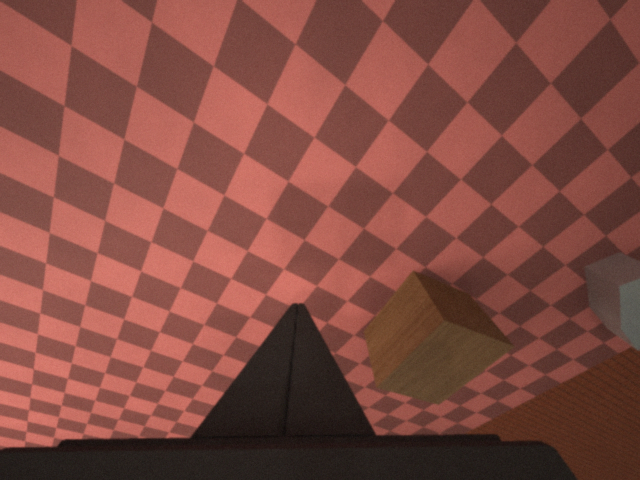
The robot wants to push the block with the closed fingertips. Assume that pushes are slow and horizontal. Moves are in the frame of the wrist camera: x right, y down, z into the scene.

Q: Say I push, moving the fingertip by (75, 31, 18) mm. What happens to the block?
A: It slides along with almost no turn.

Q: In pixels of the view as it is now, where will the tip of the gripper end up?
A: (419, 347)

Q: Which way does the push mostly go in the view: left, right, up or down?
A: right

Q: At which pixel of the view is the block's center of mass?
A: (425, 337)

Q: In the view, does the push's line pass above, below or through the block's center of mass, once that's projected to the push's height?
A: Through it

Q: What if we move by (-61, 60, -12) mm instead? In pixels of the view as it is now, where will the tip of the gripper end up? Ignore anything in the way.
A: (174, 431)

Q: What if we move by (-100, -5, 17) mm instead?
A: (141, 289)

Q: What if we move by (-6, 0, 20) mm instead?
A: (292, 296)

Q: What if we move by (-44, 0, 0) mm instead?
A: (218, 305)
